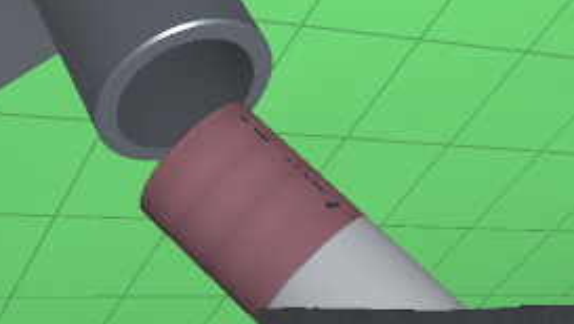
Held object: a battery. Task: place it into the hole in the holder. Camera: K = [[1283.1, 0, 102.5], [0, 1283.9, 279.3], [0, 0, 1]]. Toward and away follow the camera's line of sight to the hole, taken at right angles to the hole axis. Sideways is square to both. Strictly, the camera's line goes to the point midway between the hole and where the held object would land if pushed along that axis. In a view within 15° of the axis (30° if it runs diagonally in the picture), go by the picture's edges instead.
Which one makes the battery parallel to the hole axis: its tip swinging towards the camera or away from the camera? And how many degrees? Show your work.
If it were straight, the battery would be seen about 54° from end-on
It's seen about 73° from end-on
Its tail end leans 73 - 54 = 19° away from the camera, so its tip points towards the camera
Final answer: away, 19 degrees

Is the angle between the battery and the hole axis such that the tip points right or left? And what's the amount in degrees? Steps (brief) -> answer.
Tip at (190, 156)
20 mm back along its center line: (306, 265)
If it were straight, that would be at (256, 279)
The difference has a component of 51.3 px right
At about 8.5 px/mm, that's 51.3 / 8.5 = 6.0 mm
Its tail end leans asin(6.0 / 20) = 17° that way, so its tip points left
Final answer: left, 17 degrees

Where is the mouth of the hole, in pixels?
(185, 95)

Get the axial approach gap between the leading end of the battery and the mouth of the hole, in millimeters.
9.1 mm

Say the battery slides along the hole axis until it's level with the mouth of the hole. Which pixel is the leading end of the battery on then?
(164, 106)

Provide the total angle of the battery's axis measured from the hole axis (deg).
25 degrees
